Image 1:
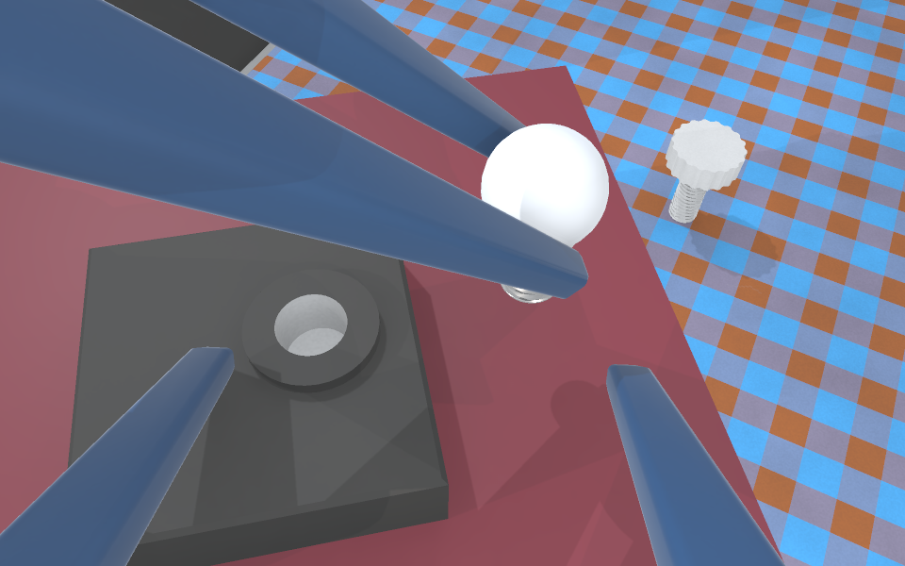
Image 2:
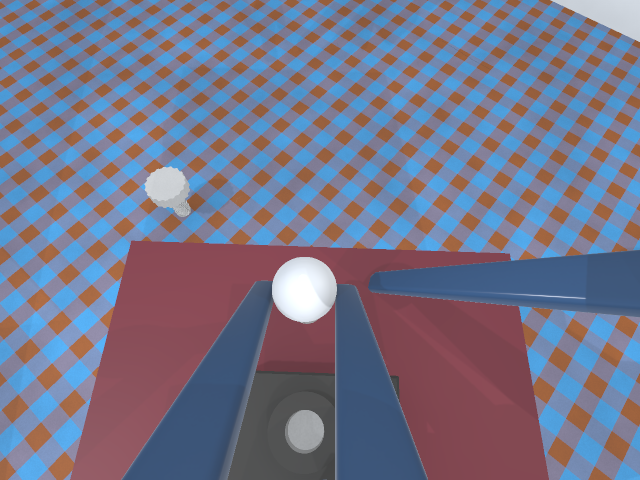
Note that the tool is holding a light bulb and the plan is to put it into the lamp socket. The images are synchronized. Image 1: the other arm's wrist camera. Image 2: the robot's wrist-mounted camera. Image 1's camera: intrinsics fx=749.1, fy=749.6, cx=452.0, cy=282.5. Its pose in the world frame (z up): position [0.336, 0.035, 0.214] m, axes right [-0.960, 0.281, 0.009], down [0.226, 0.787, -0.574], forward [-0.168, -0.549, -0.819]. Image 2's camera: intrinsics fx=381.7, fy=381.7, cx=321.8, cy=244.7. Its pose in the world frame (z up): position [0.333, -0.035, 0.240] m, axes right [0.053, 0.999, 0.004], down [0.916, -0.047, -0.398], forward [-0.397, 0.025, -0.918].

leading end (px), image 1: [529, 278]
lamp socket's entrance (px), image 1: [311, 324]
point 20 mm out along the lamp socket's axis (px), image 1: [292, 258]
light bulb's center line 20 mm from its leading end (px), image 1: [541, 208]
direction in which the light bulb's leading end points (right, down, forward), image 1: [-0.01, 0.57, 0.82]
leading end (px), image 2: [307, 308]
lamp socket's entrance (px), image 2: [304, 431]
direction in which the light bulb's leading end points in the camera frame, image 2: [0.00, 0.40, 0.92]
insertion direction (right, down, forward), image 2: [0.00, 0.40, 0.92]
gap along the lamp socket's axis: 1.6 mm
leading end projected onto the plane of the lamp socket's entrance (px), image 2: [307, 309]
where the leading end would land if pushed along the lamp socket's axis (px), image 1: [529, 283]
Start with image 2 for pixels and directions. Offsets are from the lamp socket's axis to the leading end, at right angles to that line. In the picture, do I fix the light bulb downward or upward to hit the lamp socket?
Fix it downward in the picture.
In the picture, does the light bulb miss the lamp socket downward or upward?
It misses upward in the picture.
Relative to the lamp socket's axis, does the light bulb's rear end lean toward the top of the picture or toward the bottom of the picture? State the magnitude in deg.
0°
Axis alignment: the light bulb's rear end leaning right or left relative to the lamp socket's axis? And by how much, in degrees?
0°
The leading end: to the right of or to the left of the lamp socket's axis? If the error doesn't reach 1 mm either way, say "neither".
neither
